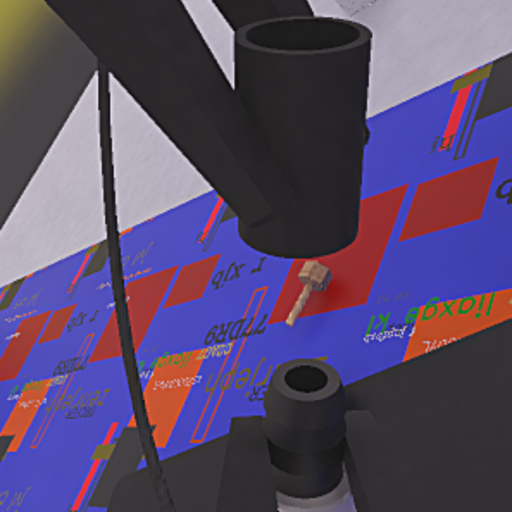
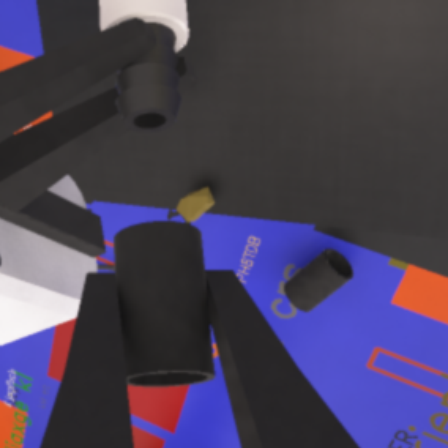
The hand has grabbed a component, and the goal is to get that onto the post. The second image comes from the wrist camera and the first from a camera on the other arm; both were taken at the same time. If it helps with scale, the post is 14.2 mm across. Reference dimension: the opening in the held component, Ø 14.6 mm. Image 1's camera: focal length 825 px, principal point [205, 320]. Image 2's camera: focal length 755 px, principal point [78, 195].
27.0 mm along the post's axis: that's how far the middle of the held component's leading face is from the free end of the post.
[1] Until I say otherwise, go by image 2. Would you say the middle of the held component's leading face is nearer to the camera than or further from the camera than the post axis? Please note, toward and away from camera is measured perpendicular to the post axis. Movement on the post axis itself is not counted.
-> nearer
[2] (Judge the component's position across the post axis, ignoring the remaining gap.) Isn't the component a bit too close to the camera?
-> Yes
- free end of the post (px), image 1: [306, 378]
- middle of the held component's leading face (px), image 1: [297, 230]
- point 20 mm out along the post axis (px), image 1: [309, 274]
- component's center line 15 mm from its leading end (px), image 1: [299, 132]
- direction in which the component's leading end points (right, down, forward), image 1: [0.04, 0.83, 0.56]
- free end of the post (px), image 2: [149, 120]
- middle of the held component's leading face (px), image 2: [157, 236]
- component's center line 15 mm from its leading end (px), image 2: [162, 310]
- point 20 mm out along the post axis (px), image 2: [155, 207]
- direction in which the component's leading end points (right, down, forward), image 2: [-0.03, -0.92, 0.39]
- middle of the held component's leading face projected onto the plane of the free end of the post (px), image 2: [149, 116]
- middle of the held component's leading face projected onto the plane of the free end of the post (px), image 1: [294, 375]
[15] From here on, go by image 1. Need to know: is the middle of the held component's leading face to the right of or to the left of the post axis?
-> left
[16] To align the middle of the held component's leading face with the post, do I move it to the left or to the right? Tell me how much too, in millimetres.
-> right, 2 mm
